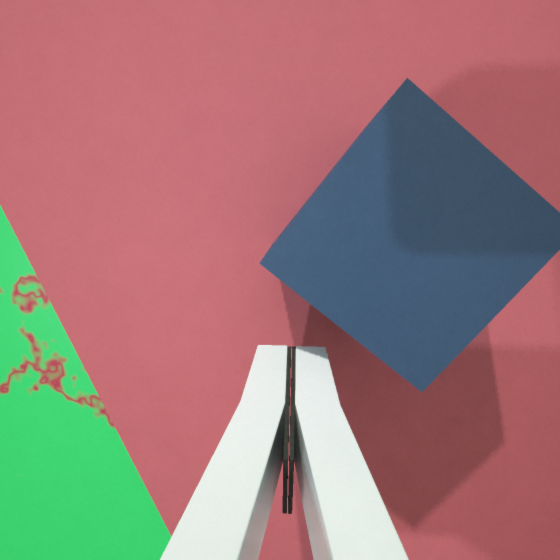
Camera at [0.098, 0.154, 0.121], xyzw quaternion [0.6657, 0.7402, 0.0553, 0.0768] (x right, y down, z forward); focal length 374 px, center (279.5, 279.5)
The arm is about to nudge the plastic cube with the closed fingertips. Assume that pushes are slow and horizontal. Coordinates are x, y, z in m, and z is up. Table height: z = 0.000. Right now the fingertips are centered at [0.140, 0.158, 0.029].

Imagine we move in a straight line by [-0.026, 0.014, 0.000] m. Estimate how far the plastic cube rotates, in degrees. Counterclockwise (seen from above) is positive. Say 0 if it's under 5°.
0
